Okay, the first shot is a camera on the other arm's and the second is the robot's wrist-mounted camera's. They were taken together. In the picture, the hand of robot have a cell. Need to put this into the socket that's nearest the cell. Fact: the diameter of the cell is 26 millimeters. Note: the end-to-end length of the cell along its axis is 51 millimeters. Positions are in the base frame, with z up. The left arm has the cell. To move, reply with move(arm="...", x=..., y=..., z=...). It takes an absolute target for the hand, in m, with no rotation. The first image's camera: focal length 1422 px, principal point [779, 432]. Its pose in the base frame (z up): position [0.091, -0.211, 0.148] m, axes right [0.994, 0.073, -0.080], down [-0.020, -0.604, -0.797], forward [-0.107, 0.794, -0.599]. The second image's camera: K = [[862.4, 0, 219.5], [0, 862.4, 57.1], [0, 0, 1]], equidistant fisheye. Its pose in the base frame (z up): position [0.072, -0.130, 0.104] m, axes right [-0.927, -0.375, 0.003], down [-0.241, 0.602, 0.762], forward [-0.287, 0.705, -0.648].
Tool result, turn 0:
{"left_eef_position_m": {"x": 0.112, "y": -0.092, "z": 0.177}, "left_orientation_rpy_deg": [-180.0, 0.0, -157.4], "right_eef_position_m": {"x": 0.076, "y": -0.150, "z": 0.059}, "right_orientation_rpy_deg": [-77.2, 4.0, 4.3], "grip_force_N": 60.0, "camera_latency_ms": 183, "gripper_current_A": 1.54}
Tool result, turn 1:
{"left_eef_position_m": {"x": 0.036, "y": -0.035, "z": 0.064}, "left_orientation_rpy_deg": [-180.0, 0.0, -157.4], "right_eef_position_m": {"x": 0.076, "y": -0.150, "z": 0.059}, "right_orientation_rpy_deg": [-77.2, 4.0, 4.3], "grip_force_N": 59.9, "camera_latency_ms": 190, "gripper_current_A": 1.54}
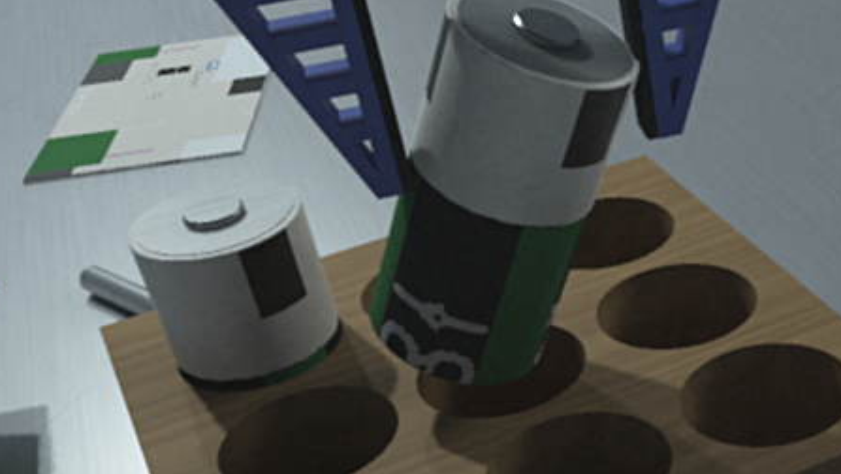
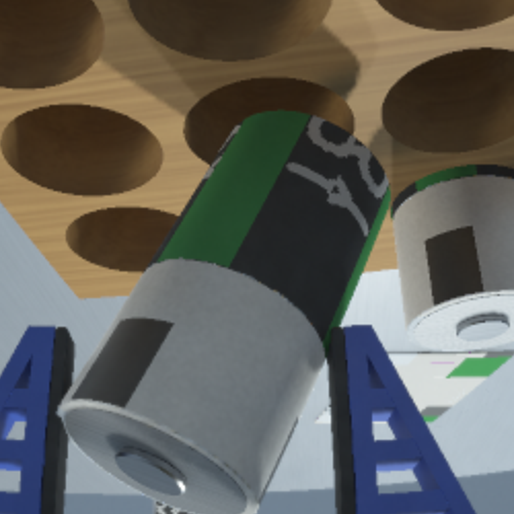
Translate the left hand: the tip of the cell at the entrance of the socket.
move(arm="left", x=0.041, y=-0.033, z=0.055)

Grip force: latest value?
59.9 N
